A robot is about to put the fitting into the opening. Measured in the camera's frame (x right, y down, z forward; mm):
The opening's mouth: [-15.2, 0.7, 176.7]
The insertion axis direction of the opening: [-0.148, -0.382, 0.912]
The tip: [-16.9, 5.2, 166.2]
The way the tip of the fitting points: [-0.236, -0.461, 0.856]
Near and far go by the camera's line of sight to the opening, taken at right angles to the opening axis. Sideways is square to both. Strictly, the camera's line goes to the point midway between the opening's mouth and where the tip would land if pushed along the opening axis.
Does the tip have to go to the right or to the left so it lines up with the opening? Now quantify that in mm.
3.3 mm right
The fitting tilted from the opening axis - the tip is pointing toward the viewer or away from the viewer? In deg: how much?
6 degrees toward
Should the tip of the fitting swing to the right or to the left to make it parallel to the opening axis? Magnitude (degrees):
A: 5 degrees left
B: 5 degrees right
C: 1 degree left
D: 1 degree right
B
